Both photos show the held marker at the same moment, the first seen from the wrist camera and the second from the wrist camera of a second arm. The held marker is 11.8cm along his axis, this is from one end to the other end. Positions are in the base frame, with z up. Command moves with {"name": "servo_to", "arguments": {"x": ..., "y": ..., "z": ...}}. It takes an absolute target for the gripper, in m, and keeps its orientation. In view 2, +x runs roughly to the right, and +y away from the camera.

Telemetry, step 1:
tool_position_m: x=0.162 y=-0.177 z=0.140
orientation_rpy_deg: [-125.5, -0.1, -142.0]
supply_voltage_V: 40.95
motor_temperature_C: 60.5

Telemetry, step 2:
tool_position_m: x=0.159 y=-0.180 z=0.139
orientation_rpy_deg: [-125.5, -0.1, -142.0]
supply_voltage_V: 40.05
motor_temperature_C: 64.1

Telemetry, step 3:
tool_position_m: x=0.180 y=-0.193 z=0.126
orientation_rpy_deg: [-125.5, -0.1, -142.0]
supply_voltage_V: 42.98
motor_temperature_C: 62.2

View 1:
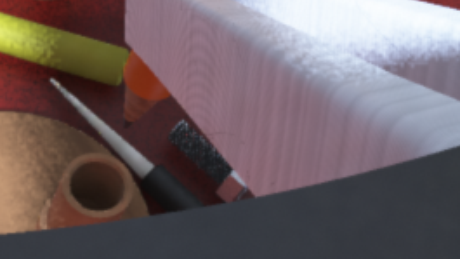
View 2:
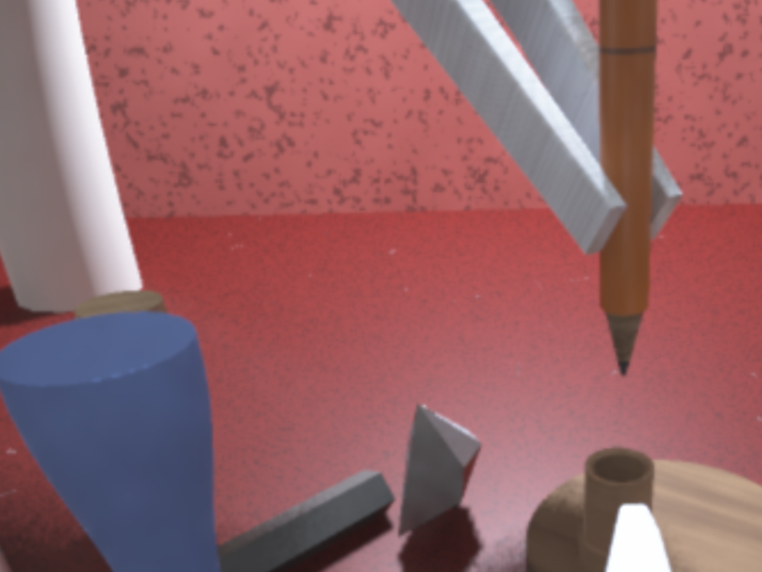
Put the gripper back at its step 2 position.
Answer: {"name": "servo_to", "arguments": {"x": 0.159, "y": -0.180, "z": 0.139}}
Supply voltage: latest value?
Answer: 42.98 V
